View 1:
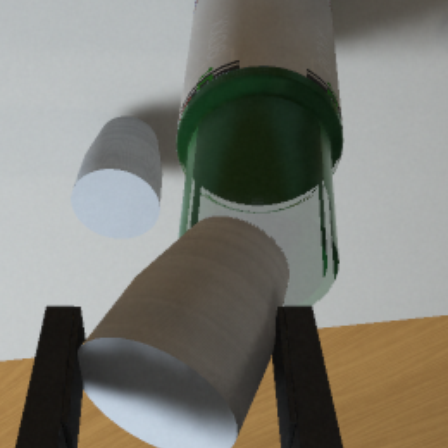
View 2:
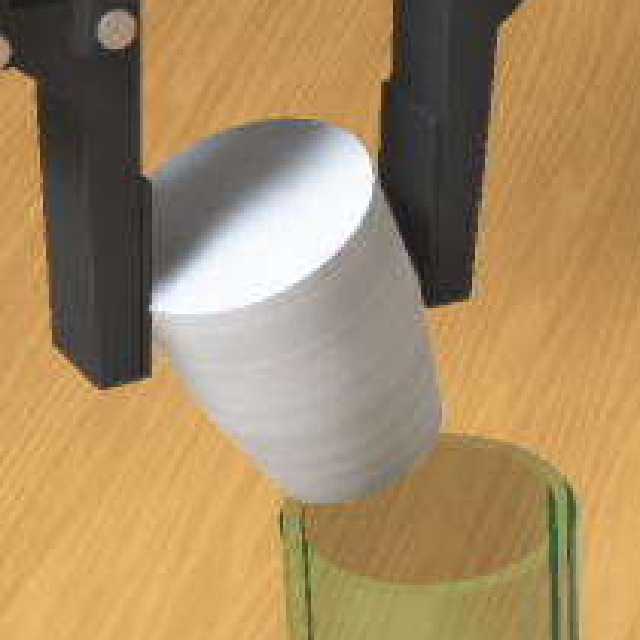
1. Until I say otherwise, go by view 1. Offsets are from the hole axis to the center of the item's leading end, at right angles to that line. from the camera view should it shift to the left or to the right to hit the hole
to the right
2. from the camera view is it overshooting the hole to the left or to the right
to the left
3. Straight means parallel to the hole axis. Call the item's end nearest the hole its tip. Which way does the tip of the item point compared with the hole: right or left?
Right
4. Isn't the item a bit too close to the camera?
Yes
